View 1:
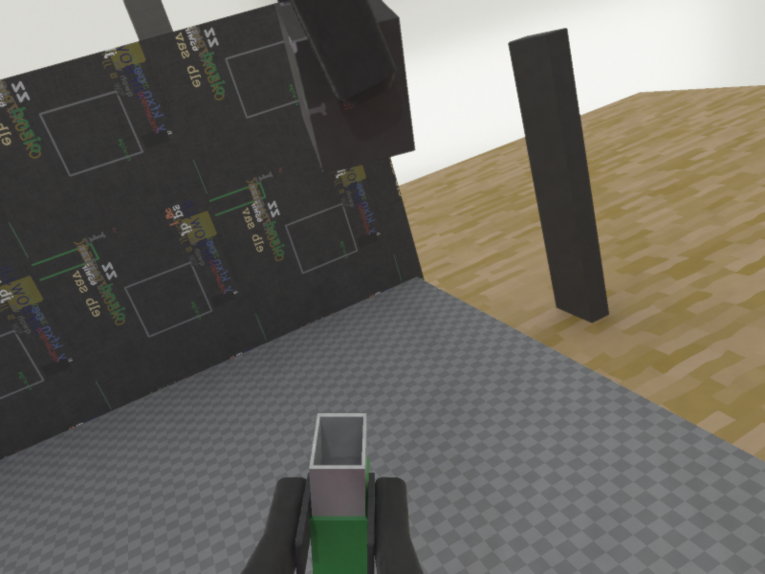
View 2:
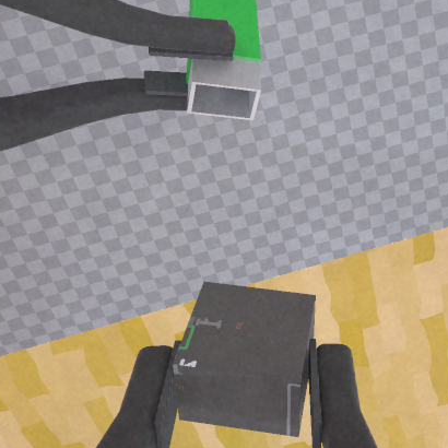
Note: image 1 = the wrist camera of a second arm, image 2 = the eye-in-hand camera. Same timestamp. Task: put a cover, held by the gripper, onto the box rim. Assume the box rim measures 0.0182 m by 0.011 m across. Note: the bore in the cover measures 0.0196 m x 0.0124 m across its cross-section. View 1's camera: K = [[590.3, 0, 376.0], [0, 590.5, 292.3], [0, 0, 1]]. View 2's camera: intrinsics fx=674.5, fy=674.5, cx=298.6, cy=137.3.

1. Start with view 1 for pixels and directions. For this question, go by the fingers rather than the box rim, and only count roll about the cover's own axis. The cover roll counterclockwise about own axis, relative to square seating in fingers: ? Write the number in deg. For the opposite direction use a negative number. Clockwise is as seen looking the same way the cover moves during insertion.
-1
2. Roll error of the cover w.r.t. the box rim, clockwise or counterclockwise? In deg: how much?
counterclockwise, 13°
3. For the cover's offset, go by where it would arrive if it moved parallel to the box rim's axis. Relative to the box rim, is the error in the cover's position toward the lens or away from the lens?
Away from the lens
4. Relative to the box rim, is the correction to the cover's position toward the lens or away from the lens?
Toward the lens
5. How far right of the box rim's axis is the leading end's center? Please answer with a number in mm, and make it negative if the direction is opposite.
4.5
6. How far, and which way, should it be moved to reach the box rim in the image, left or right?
4.5 mm left
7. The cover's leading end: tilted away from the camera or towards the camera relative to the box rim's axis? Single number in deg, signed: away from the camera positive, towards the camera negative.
16
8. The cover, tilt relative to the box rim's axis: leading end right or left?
right
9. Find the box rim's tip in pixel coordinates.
(339, 439)
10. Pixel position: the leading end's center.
(355, 135)
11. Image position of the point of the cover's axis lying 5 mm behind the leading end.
(350, 109)
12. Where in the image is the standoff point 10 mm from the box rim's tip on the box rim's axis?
(338, 399)
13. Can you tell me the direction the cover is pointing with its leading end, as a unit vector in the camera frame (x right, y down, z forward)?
[0.15, 0.75, 0.65]
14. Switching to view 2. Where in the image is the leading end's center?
(260, 314)
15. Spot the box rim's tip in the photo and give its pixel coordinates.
(223, 101)
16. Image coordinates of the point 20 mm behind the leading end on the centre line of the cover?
(238, 395)
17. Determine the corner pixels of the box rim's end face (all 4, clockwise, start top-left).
(192, 81), (261, 90), (253, 120), (186, 113)
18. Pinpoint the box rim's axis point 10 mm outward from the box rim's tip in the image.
(224, 127)
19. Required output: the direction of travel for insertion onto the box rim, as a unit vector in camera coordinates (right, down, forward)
[-0.09, -0.69, 0.71]
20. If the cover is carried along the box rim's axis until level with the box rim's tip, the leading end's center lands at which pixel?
(248, 116)
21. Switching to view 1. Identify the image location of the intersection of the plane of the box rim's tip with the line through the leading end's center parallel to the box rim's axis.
(360, 417)
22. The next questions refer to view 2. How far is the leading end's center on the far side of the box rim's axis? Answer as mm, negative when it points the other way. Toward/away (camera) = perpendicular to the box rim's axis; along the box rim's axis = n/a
5.5
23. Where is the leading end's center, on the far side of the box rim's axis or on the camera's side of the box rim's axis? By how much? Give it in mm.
far side, 5.5 mm
